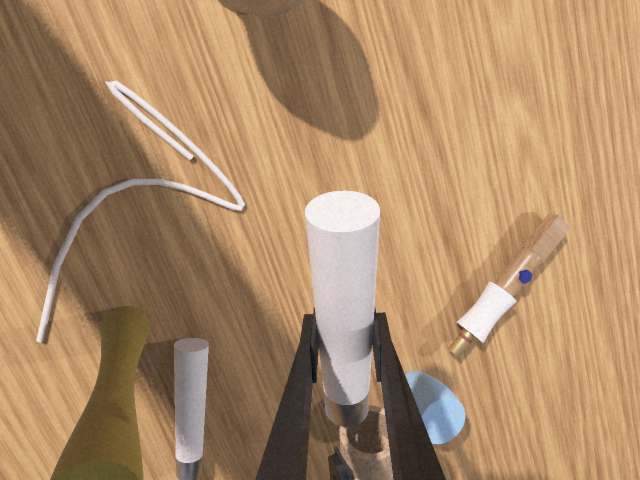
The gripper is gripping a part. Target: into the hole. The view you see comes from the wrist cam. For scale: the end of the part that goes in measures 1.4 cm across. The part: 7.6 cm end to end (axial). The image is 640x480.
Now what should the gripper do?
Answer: Shift the part 8 mm right and 1 mm closer to the camera. Then slide it straight in.
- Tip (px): (346, 408)
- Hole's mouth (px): (370, 431)
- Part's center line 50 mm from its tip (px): (344, 293)
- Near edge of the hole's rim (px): (370, 453)
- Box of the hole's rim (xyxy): [346, 411, 394, 453]
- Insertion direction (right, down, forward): [0.05, 0.80, 0.60]
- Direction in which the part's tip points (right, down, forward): [0.04, 0.80, 0.60]
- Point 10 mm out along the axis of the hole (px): (370, 413)
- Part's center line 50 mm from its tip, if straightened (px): (343, 293)
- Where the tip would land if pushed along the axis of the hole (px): (347, 428)
